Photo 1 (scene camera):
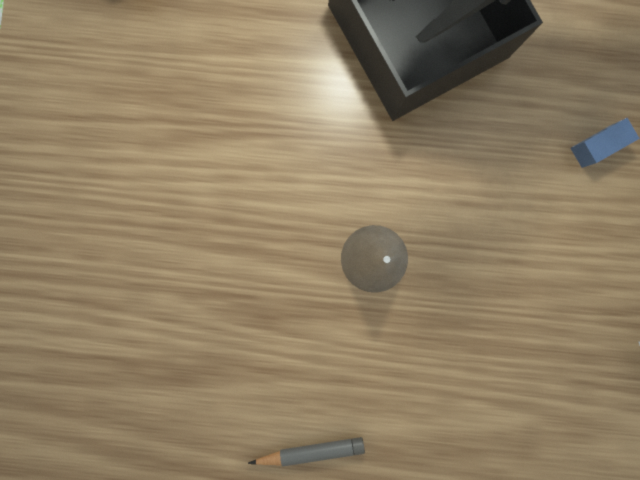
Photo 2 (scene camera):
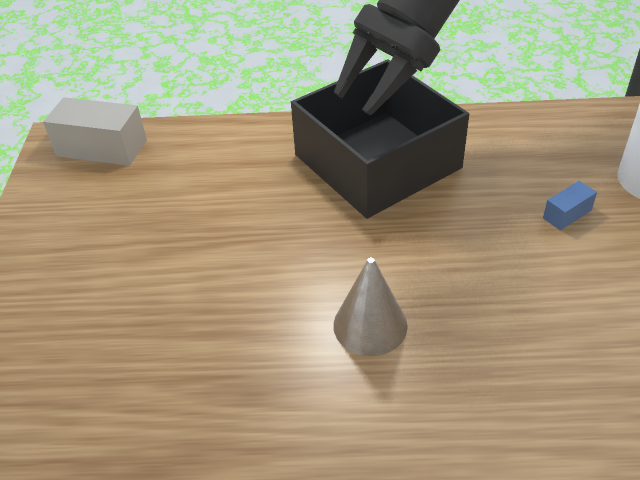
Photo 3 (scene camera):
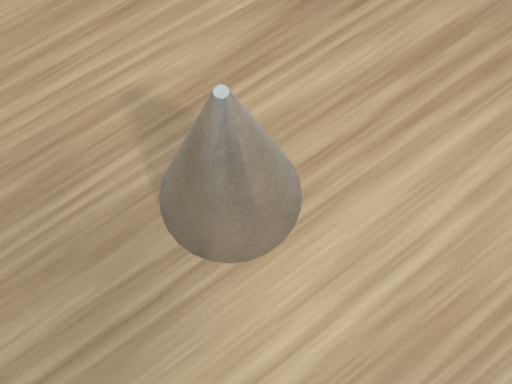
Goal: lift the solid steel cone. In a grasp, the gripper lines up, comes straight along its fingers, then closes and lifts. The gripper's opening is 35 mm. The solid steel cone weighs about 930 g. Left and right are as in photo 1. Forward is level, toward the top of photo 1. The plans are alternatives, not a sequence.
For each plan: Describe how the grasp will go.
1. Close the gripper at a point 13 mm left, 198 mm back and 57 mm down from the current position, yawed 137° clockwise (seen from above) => It slips out of the fingers as they lift.
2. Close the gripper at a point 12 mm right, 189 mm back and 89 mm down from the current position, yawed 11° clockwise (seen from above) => A finger hits the solid steel cone on the way in.
